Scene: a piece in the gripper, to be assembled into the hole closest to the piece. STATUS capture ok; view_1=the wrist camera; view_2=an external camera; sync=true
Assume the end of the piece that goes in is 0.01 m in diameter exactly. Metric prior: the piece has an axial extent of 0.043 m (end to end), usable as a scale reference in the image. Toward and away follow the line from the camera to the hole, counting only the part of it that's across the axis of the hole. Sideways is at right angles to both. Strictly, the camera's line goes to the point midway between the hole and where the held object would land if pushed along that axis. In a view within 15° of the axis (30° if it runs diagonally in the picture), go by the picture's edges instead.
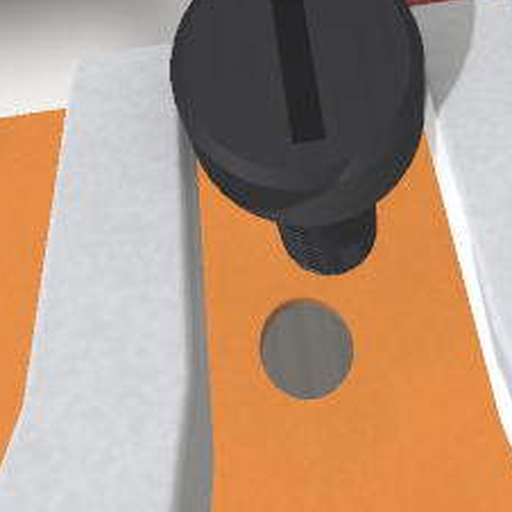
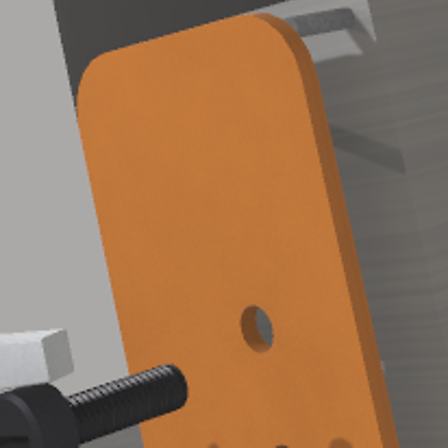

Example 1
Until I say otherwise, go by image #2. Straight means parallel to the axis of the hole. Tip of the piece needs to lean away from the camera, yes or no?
No
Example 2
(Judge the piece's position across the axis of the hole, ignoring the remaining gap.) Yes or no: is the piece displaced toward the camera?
Yes
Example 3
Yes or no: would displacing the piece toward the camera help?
No
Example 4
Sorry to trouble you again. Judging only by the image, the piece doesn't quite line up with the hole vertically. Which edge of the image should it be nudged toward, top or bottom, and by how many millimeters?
Top, 5.6 mm
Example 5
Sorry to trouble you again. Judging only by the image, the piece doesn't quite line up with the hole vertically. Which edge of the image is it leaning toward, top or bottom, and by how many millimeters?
Bottom, 5.6 mm
